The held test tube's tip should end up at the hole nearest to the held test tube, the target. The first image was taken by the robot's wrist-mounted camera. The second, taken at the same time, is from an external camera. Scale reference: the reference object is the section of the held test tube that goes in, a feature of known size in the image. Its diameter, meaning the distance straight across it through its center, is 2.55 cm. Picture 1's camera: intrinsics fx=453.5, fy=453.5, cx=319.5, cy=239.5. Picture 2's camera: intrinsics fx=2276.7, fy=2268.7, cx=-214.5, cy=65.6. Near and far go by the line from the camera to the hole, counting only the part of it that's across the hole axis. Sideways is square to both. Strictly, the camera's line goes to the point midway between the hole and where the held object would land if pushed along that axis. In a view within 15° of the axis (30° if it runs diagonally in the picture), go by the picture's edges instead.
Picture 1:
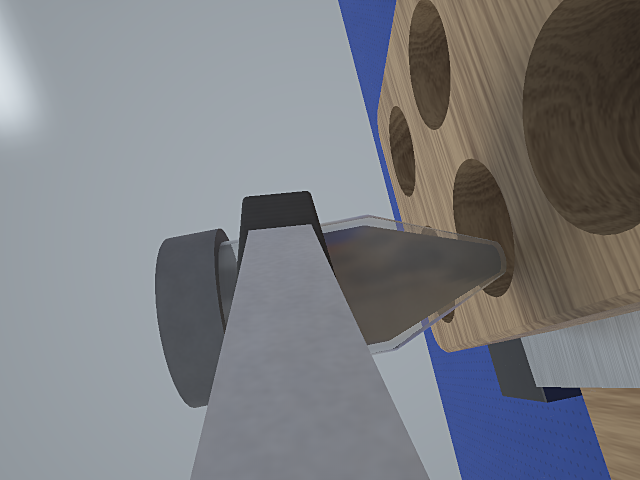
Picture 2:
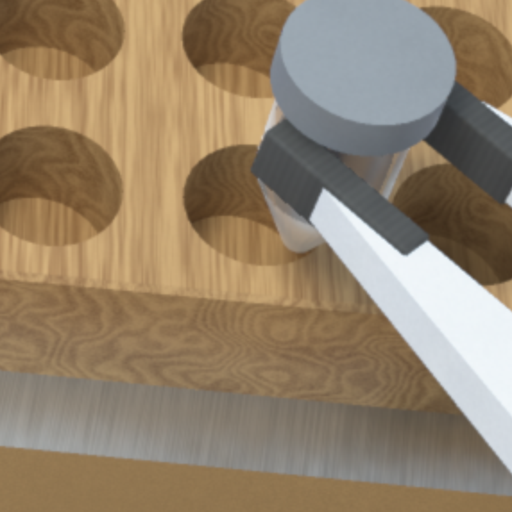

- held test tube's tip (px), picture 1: (498, 257)
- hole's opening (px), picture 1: (479, 228)
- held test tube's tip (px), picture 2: (297, 238)
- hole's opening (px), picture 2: (256, 204)
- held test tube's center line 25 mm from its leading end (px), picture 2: (325, 166)
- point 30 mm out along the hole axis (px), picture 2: (286, 115)
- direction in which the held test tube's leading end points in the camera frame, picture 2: [-0.03, 0.61, 0.79]
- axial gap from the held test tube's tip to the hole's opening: 1 mm
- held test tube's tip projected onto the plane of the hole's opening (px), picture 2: (296, 242)
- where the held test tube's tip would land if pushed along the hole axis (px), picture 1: (505, 256)

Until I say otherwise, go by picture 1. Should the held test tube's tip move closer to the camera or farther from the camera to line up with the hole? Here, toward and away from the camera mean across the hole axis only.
farther

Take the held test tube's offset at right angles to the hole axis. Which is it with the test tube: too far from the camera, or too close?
Too close to the camera, 9 mm.

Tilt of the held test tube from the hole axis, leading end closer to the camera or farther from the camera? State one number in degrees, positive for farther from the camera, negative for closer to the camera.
+1
